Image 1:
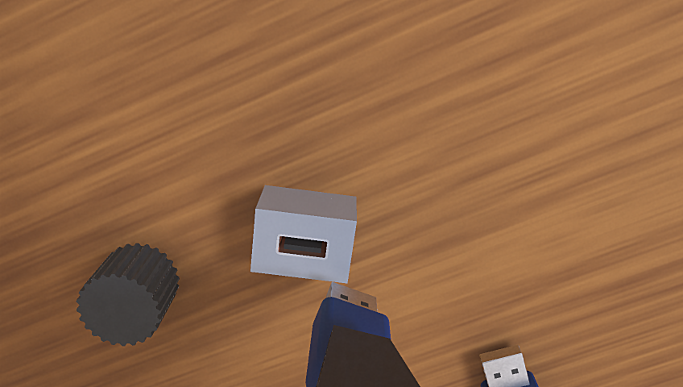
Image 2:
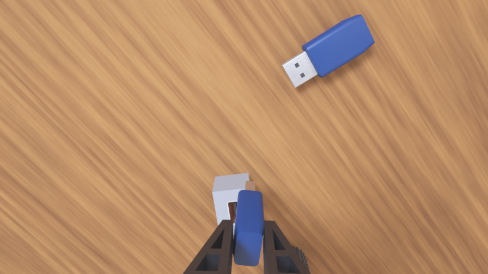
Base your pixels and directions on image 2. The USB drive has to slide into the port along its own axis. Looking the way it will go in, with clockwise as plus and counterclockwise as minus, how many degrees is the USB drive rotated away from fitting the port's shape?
+13°
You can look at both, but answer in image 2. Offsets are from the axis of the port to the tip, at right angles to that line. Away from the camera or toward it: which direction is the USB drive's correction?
Away from the camera.
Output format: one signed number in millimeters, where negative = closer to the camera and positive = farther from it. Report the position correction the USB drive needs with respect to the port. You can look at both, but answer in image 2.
15
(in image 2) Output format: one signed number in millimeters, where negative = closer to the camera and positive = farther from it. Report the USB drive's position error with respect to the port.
-15
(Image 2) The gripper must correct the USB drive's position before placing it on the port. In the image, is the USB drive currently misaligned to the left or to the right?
To the right
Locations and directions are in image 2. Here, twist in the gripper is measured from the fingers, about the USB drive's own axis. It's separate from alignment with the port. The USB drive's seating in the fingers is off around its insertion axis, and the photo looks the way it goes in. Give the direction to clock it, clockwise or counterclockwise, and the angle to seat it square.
counterclockwise, 6°
